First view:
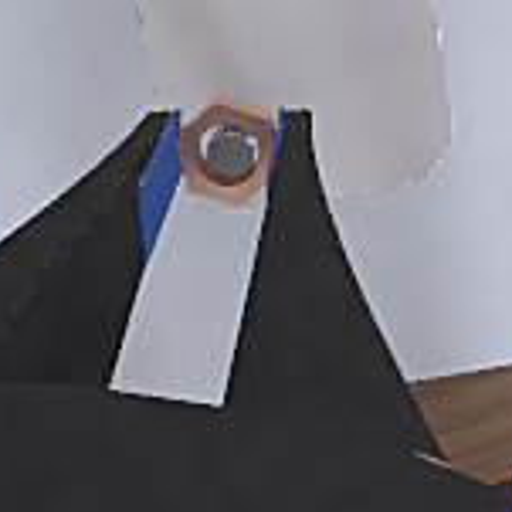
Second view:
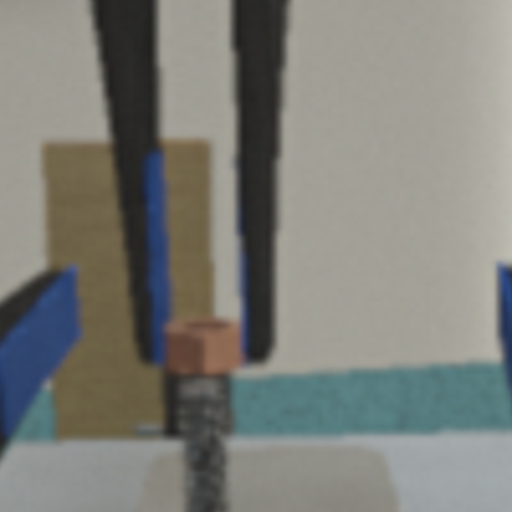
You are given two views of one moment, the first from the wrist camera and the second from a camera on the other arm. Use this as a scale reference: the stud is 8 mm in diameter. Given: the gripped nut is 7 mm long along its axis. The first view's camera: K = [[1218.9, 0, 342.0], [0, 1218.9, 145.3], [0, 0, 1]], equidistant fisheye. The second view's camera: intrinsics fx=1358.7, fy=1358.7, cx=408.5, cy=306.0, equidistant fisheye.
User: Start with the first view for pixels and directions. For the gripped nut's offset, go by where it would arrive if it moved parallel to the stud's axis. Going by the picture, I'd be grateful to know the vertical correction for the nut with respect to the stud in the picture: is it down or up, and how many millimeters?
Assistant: Down, 2.7 mm
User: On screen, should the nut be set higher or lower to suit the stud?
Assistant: lower
